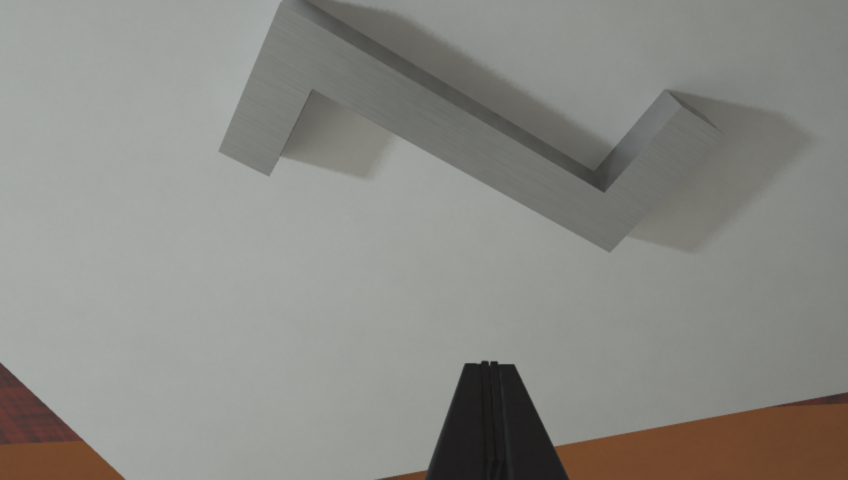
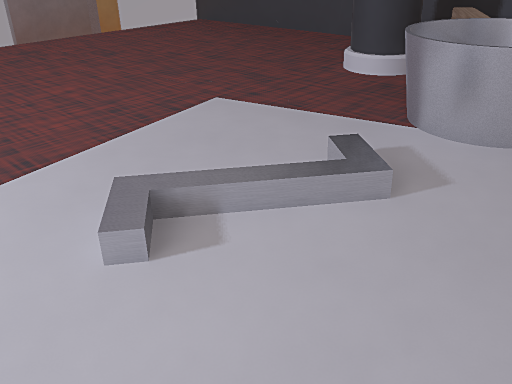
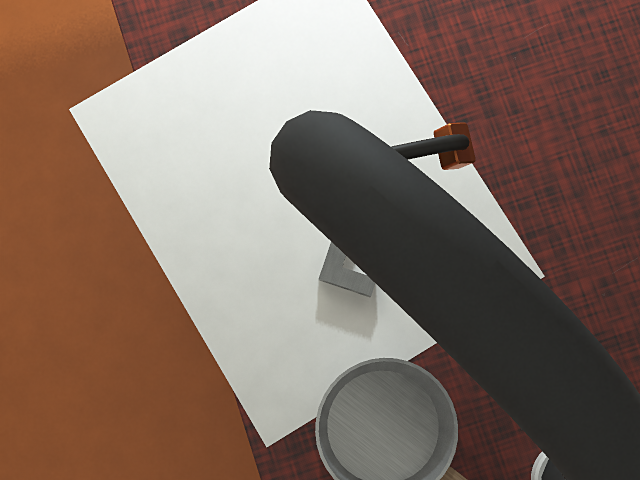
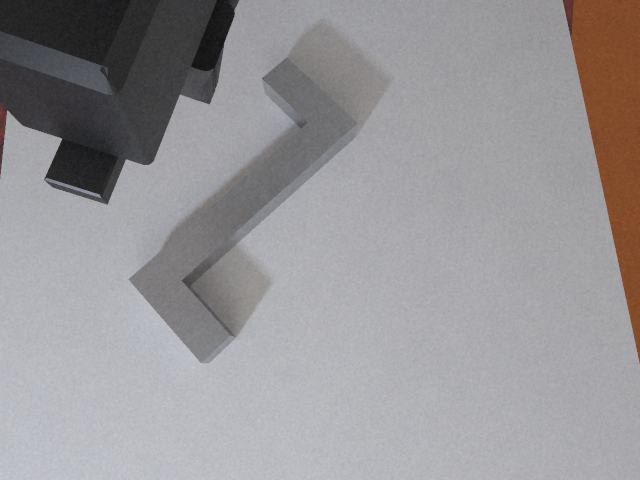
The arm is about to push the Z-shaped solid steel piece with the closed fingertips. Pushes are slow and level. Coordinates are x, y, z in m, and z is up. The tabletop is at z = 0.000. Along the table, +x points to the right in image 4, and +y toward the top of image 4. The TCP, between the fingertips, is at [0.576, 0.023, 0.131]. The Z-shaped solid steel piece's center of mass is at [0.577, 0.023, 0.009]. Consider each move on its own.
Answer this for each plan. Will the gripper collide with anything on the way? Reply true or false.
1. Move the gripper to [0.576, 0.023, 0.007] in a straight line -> true
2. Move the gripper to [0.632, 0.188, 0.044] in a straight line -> true
